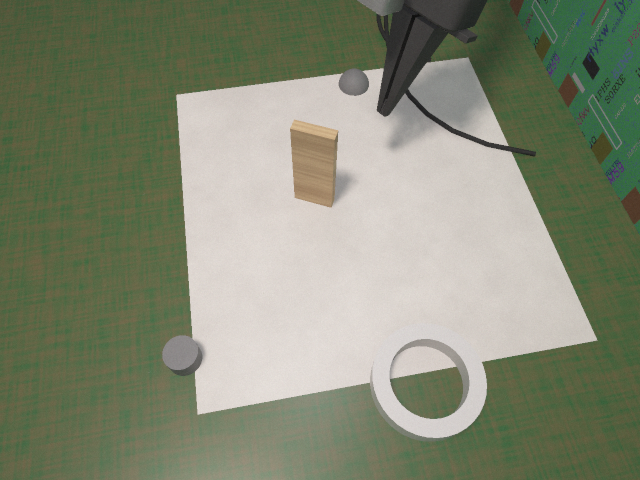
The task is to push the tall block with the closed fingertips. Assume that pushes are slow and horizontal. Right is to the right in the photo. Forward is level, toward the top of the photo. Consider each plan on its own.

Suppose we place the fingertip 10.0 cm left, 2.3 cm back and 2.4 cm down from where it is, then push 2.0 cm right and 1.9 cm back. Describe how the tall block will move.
It starts to tip over.

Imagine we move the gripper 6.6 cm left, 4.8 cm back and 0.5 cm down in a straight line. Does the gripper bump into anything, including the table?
Yes.

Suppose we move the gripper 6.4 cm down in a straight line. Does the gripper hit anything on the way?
No

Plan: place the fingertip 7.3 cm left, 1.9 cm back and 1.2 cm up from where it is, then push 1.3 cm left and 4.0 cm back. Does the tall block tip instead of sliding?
Yes

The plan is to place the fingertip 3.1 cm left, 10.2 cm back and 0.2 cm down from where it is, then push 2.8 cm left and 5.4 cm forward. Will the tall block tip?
Yes

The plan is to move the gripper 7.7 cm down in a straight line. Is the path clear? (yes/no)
yes

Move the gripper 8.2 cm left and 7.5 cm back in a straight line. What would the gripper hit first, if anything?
The tall block

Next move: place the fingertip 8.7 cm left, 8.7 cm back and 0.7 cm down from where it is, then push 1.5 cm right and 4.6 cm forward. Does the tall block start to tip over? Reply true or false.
true
